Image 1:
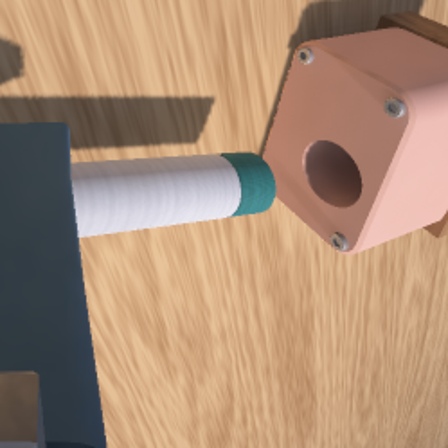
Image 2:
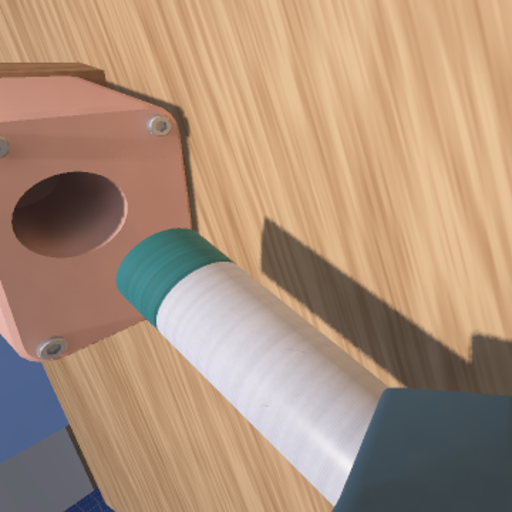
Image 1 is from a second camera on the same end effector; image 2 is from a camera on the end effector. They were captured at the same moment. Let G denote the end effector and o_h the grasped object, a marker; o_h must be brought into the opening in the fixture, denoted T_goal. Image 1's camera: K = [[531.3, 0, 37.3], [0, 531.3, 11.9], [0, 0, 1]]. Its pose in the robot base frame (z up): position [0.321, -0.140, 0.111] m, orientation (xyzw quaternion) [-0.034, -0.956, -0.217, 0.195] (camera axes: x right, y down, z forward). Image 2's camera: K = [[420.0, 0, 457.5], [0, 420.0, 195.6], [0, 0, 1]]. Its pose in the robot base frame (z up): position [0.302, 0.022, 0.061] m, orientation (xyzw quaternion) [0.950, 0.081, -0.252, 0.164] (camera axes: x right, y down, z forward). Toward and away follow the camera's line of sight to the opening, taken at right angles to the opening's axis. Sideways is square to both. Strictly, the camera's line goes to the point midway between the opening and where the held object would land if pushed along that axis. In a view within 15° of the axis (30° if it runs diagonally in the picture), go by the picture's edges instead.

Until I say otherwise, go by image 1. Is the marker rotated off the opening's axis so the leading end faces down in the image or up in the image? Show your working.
Leading end at (253, 181)
50 mm back along its center line: (116, 195)
If it were straight, that would be at (109, 223)
The difference has a component of 23.9 px up in the image
At about 4.11 px/mm, that's 23.9 / 4.11 = 5.8 mm
Its back end leans asin(5.8 / 50) = 7° that way, so its leading end points down in the image
Final answer: down
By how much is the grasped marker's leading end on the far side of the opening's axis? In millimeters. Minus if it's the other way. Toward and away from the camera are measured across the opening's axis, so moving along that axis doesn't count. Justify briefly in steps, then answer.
Image 1: leading end at (253, 181), opening at (330, 173)
Image 2: leading end at (161, 262), opening at (74, 215)
Let g be the gap along the axis, d the offset away from image 1's camera, and s the offset downward in image 1
s ≈ -3.9 mm
In image 1 it looks 20.7 mm out along the axis: 0.69 g + 0.73 d + 0.01 s = 20.7
In image 2 it looks -1.8 mm across the axis (down is positive): -0.95 d + 0.32 s = -1.8
Solving: g = 29.4 mm, d = 0.6 mm
Final answer: 0.6
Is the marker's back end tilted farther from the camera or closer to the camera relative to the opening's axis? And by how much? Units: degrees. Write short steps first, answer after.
If it were straight, the marker would be seen about 50° from end-on
It's seen about 42° from end-on
Its back end leans 50 - 42 = 8° closer to the camera, so its leading end points farther from the camera
Final answer: 8° closer
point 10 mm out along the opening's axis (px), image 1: (307, 180)
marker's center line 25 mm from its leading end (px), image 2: (236, 328)
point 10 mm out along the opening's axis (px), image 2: (95, 229)
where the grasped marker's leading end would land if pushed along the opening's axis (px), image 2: (94, 218)
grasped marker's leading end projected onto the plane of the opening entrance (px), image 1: (323, 161)
